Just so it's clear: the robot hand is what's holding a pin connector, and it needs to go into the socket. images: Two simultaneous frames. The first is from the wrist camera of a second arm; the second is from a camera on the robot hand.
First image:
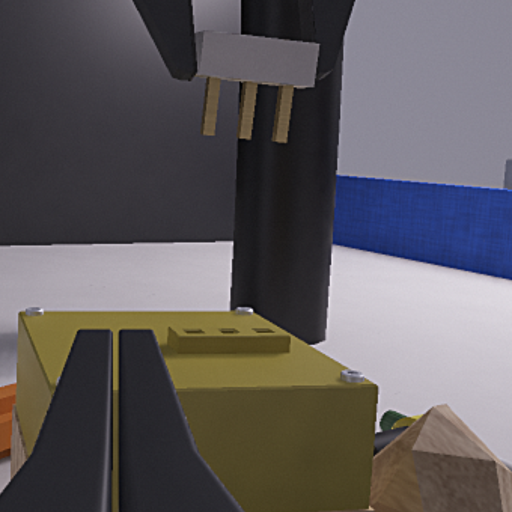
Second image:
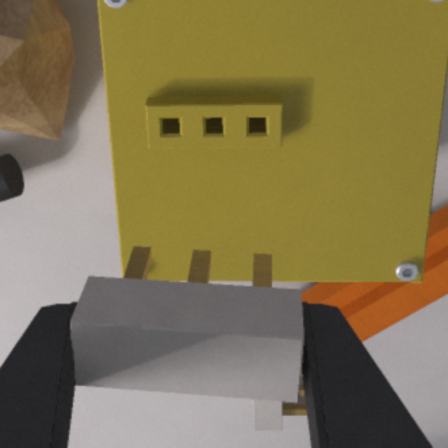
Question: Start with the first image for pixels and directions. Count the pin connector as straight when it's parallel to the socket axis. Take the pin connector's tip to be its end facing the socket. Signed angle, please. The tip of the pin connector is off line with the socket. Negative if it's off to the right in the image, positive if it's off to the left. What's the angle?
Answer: 4°
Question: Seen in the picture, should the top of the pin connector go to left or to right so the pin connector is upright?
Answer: left
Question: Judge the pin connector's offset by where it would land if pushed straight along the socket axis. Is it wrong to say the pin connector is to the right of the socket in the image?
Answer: No
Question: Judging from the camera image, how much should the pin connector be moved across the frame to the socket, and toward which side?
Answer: 1.0 mm toward the left
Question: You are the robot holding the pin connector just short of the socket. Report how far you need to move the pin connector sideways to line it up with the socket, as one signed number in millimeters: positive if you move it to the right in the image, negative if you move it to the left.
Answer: -1.0 mm
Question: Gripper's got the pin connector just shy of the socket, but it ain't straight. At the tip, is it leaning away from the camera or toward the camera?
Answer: Away
